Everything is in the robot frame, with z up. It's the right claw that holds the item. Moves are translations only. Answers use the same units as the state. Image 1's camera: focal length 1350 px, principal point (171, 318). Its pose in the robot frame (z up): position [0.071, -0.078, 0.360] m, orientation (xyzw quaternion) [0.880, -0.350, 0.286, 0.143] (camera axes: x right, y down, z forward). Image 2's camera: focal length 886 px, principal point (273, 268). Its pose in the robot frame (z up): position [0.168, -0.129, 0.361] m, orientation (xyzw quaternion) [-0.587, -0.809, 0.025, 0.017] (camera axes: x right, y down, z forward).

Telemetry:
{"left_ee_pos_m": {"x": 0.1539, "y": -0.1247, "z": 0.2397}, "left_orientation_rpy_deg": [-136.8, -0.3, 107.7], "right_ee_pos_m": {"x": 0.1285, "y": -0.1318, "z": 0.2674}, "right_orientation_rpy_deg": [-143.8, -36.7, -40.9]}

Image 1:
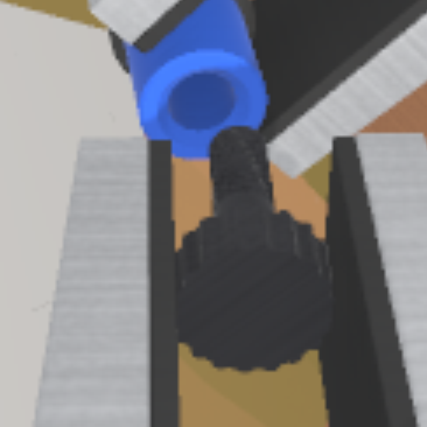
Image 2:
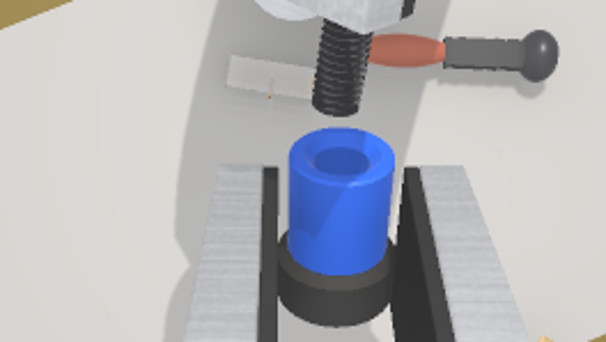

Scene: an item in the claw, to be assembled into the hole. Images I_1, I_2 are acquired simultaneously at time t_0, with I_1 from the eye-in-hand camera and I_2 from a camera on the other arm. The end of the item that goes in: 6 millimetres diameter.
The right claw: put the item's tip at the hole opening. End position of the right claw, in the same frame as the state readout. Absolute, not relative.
{"x": 0.1323, "y": -0.1292, "z": 0.2606}
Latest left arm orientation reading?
[-136.8, -0.3, 107.7]
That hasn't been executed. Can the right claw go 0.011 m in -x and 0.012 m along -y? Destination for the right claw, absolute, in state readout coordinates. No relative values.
{"x": 0.1175, "y": -0.1438, "z": 0.2674}
